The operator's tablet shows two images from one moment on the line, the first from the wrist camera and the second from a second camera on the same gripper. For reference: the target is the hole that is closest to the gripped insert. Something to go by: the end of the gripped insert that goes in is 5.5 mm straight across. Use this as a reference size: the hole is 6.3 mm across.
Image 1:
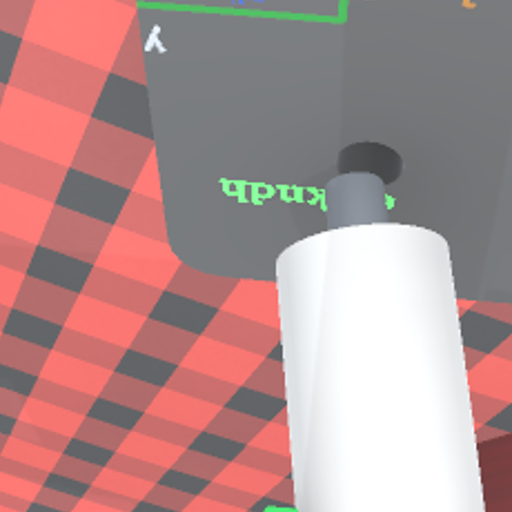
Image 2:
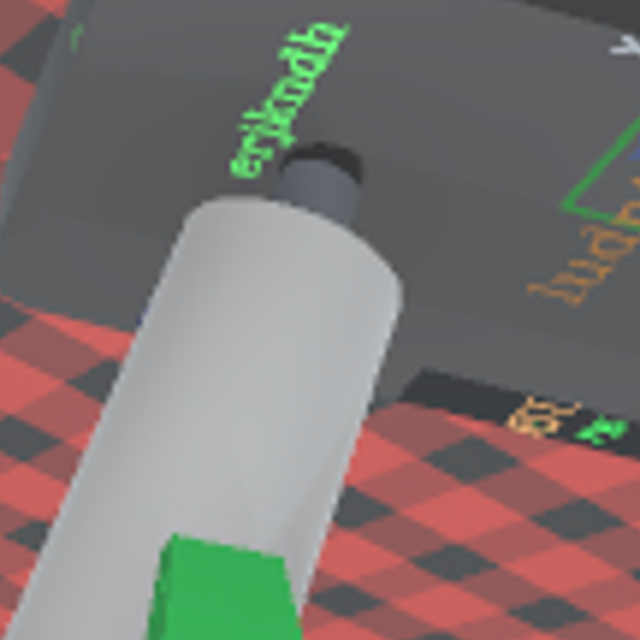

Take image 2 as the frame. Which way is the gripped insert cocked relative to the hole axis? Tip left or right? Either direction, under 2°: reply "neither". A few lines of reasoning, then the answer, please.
Tip at (321,182)
20 mm back along its center line: (226,432)
If it were straight, that would be at (327,438)
The difference has a component of 101.7 px left
At about 16.32 px/mm, that's 101.7 / 16.32 = 6.2 mm
Its back end leans asin(6.2 / 20) = 18° that way, so its tip points right
=> Right
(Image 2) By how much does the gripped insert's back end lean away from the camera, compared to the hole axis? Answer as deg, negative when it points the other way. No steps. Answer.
+5
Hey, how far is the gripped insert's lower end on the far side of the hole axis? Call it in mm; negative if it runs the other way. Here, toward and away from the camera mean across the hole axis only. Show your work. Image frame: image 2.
Image 2: tip at (321,182), hole at (321,171)
Image 1: tip at (353,185), hole at (369,165)
Let g be the gap along the axis, d the offset away from image 2's camera, and s the offset to the right in image 2
s ≈ 0.0 mm
In image 2 it looks 0.8 mm out along the axis: 0.77 g + 0.64 d = 0.8
In image 1 it looks -1.2 mm across the axis (right is positive): 0.91 d - 0.41 s = -1.2
Solving: g = 2.1 mm, d = -1.3 mm
=> -1.3
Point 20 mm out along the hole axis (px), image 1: (349,350)
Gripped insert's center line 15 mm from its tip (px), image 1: (371,342)
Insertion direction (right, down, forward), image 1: [0.12, -0.71, 0.69]
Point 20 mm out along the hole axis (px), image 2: (326,418)
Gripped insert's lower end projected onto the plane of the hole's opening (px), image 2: (321,159)
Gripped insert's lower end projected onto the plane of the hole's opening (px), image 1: (355,167)
